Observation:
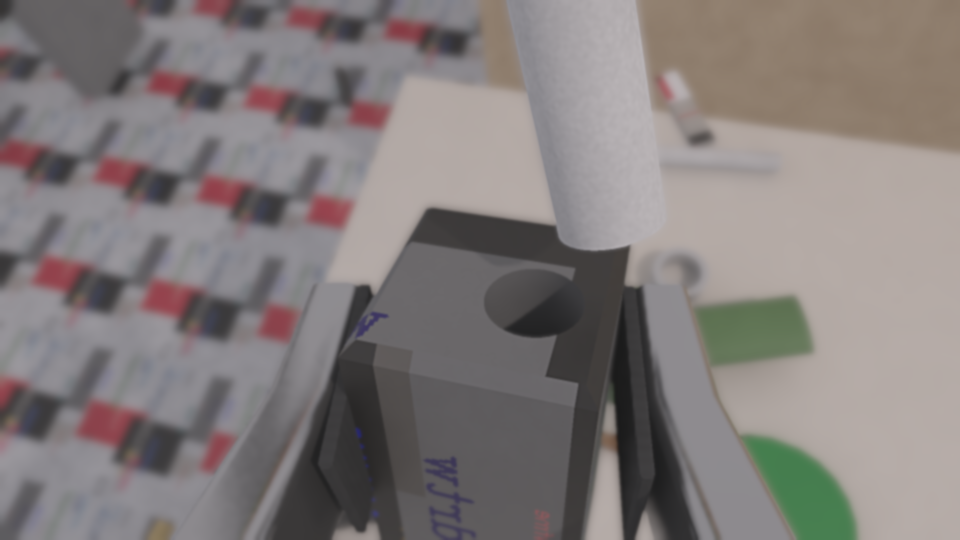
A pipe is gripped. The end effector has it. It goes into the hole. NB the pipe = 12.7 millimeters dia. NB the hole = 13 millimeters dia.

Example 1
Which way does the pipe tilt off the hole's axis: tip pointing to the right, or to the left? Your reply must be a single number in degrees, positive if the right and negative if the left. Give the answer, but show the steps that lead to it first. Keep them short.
Tip at (611, 224)
20 mm back along its center line: (580, 53)
If it were straight, that would be at (631, 61)
The difference has a component of 51.3 px to the left
At about 9.95 px/mm, that's 51.3 / 9.95 = 5.2 mm
Its back end leans asin(5.2 / 20) = 15° that way, so its tip points to the right
So: +15

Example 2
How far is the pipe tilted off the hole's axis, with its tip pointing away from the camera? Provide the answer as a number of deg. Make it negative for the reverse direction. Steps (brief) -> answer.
If it were straight, the pipe would be seen about 54° from end-on
It's seen about 65° from end-on
Its back end leans 65 - 54 = 11° further from the camera, so its tip points nearer to the camera
So: -11

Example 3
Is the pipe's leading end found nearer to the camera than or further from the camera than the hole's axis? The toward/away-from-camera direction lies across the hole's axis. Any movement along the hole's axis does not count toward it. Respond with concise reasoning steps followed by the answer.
Tip at (611, 224), hole at (534, 301)
Gap along the axis ≈ 12.0 mm
Pushed straight in, it lands at (602, 299)
Its miss has a component of 7.9 px further from the camera
Scale that way ≈ 5.29 px/mm
Offset = 7.9 / 5.29 = 1.5 mm
So: further

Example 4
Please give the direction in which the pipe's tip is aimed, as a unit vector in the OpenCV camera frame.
[0.25, 0.86, 0.44]

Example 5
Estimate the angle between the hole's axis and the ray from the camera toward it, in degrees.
47
